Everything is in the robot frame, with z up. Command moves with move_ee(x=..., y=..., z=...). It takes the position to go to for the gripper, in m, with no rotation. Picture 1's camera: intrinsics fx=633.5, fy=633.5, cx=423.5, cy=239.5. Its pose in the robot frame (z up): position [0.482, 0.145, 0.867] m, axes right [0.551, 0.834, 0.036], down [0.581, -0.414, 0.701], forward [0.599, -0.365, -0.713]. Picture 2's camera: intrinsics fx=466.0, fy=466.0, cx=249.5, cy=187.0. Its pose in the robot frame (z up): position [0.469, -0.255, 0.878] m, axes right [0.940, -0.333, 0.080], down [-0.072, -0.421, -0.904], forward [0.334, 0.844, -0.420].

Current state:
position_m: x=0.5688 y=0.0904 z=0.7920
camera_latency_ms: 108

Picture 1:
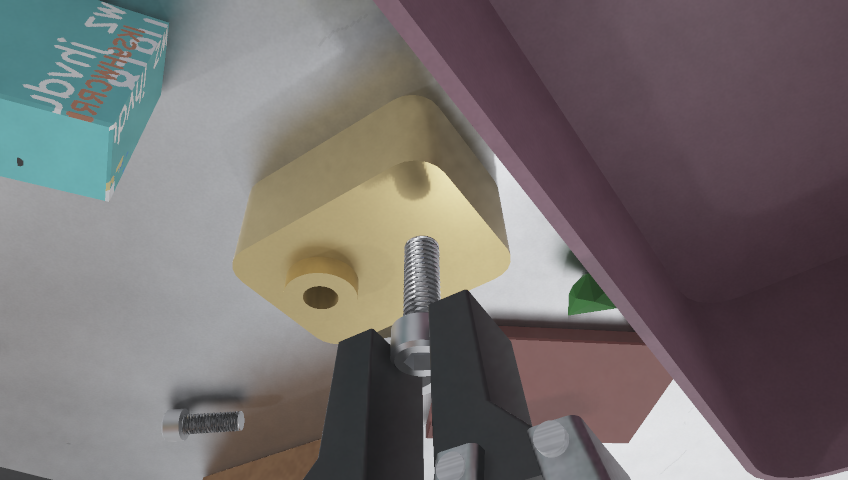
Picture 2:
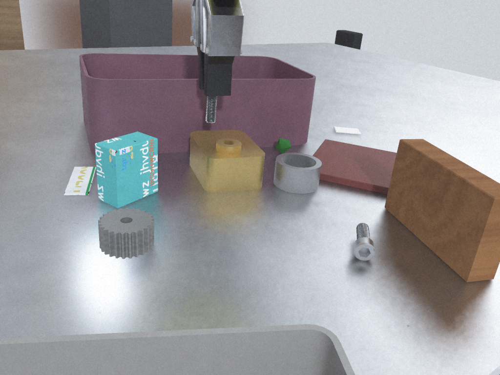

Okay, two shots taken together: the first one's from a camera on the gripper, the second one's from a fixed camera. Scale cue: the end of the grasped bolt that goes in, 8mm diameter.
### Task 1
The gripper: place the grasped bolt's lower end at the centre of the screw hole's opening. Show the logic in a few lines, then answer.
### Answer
Now at x=0.5688 y=0.0904 z=0.7920
Move by x=0.0053 y=-0.0343 z=-0.0057
x: 0.5688 + 0.0053 = 0.5741
y: 0.0904 - 0.0343 = 0.0561
z: 0.7920 - 0.0057 = 0.7863
Final answer: move_ee(x=0.5741, y=0.0561, z=0.7863)

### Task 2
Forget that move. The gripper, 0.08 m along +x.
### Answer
move_ee(x=0.6488, y=0.0904, z=0.7920)
